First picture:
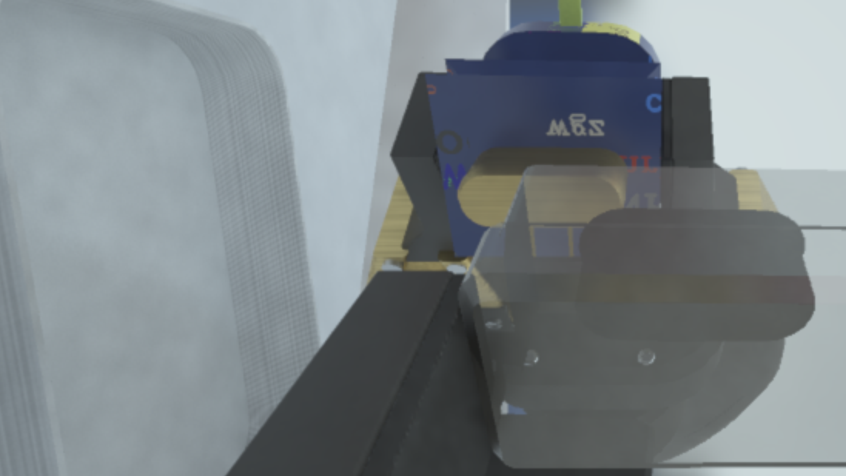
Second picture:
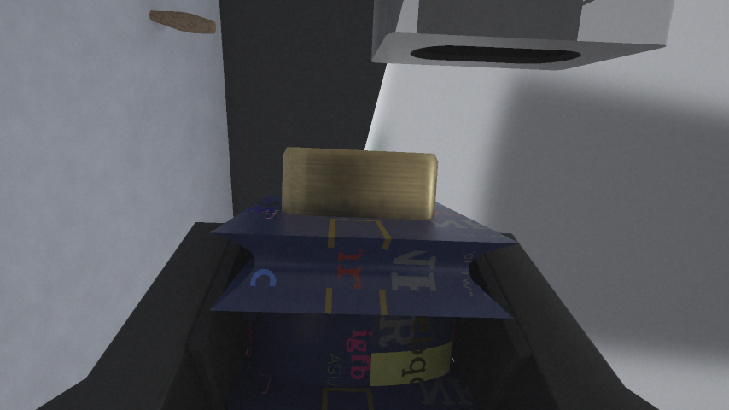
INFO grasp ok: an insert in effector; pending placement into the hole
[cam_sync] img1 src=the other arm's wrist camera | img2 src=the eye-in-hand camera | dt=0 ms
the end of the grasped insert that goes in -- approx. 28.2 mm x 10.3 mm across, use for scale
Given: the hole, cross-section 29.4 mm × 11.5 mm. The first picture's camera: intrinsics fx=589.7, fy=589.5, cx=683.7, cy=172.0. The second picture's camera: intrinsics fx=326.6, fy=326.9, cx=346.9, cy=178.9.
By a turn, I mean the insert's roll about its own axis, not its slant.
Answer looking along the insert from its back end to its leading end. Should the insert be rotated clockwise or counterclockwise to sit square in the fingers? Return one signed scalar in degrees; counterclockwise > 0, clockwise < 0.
0

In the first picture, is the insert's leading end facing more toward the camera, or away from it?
Toward

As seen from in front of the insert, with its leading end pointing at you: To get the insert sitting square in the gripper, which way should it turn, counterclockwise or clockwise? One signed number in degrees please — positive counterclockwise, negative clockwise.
0
